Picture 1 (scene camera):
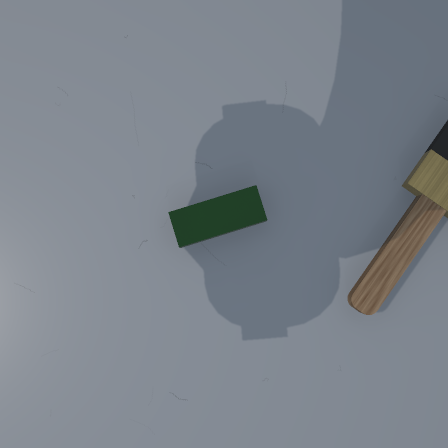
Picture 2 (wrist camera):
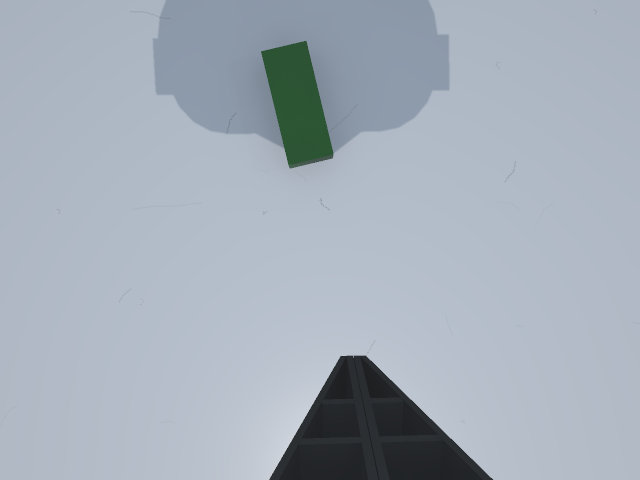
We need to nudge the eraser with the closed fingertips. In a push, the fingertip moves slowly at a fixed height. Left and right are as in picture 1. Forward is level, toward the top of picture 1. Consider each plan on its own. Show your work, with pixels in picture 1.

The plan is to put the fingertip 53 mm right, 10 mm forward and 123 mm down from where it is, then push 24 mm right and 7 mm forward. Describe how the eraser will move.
Center of mass: [217, 216]
Path: [141, 239] to [179, 227]
Looking along the push, its line passes 1 mm left of the center of mass.
That leaves almost no lever to turn it.
Answer: It slides along with almost no turn.

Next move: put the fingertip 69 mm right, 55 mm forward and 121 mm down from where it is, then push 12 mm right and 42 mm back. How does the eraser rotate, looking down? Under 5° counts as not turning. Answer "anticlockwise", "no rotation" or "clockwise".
Center of mass: [217, 216]
Path: [167, 168] to [185, 235]
Looking along the push, its line passes 22 mm right of the center of mass.
Pushing on the right turns it counterclockwise.
Answer: anticlockwise

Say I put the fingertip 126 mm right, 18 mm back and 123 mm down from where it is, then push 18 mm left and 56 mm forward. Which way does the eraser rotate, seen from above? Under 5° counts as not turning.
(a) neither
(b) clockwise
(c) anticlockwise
Center of mass: [217, 216]
Path: [257, 284] to [229, 194]
Looking along the push, its line passes 11 mm right of the center of mass.
Pushing on the right turns it counterclockwise.
Answer: c
